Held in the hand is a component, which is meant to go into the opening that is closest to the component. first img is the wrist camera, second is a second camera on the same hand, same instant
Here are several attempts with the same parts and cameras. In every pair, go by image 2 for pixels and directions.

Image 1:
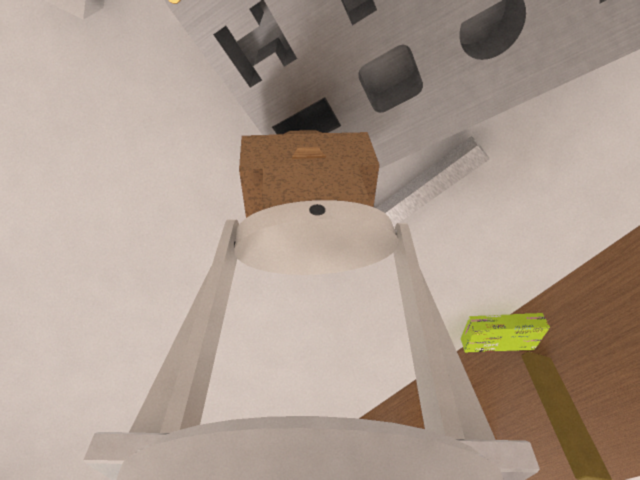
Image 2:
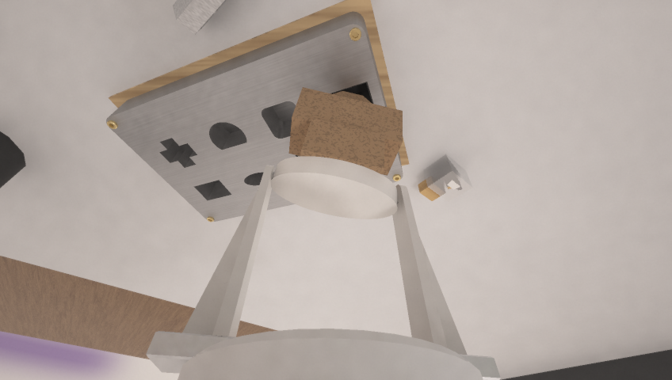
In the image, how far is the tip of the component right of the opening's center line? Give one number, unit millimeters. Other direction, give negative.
2.9
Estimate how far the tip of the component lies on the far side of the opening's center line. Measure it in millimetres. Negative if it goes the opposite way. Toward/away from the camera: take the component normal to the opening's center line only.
-3.9
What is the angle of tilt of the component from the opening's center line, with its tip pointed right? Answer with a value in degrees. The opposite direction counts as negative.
5
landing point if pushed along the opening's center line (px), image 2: [351, 95]

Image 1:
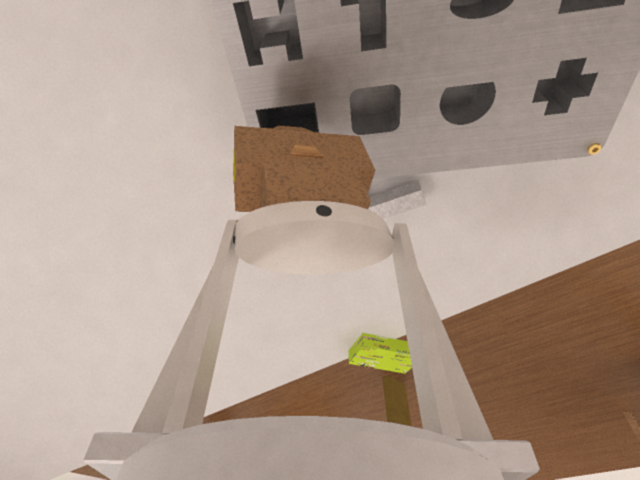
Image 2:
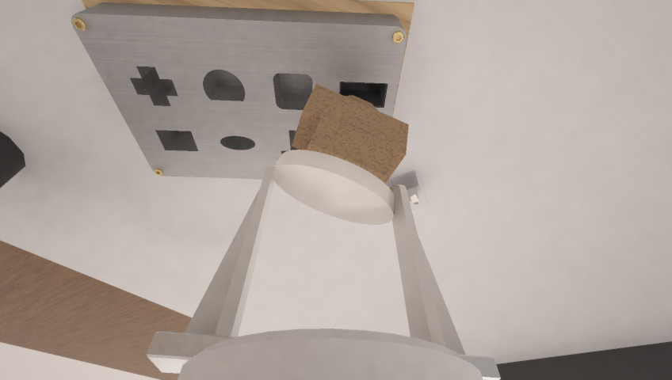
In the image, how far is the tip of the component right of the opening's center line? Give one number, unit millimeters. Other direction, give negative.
-2.0
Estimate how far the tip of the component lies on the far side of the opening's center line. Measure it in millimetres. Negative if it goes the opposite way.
-0.5
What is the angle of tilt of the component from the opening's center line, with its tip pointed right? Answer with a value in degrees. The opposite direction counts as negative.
10
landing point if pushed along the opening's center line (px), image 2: [359, 94]

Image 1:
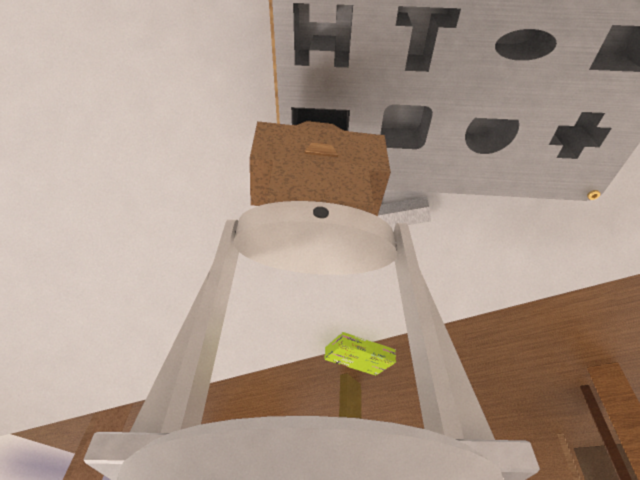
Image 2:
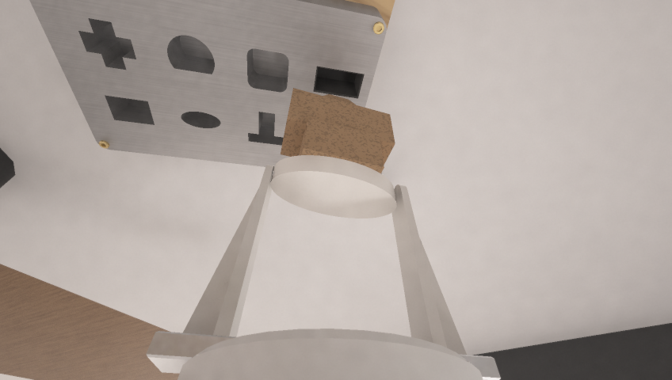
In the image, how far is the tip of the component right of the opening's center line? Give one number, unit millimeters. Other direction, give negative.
-1.8
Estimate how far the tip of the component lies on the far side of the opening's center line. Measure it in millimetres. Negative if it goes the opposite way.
5.2
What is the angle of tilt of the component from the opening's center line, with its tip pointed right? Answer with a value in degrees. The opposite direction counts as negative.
3
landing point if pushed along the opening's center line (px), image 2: [336, 90]

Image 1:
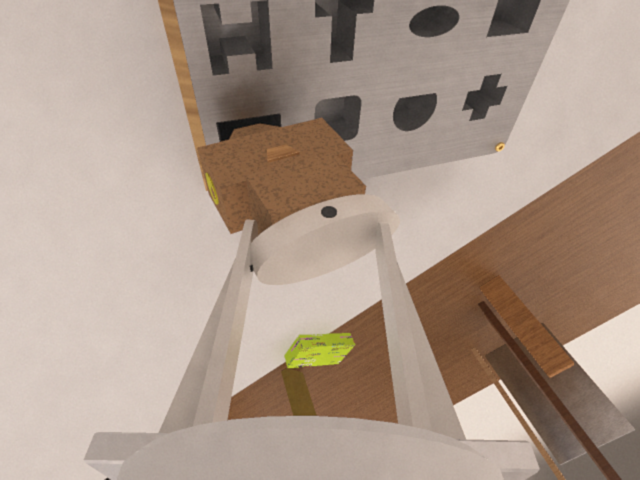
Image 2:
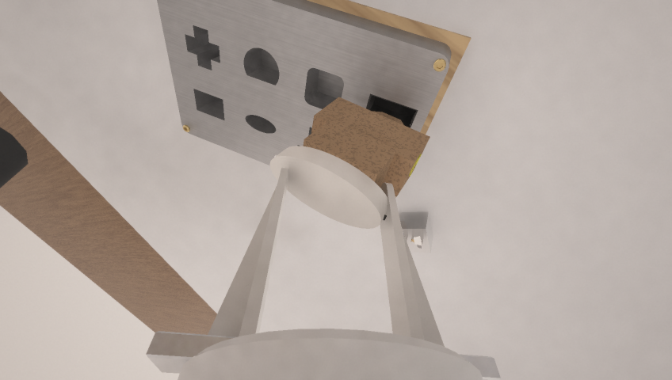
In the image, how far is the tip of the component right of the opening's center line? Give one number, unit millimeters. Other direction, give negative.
1.9
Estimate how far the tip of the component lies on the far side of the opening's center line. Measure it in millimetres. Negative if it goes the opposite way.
2.4
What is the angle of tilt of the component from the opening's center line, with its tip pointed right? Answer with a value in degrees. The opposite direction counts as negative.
9
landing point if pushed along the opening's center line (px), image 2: [390, 118]

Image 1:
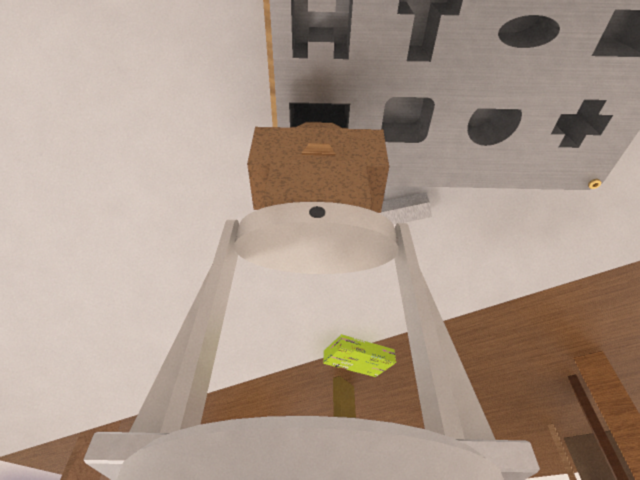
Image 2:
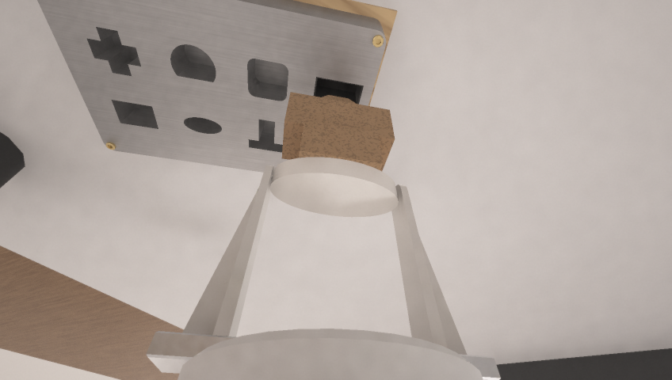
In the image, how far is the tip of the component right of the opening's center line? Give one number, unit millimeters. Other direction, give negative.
0.0
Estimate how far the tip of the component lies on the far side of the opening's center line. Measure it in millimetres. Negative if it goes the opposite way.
0.0
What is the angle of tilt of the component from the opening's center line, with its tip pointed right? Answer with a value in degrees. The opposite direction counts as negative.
0
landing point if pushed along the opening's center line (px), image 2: [337, 93]
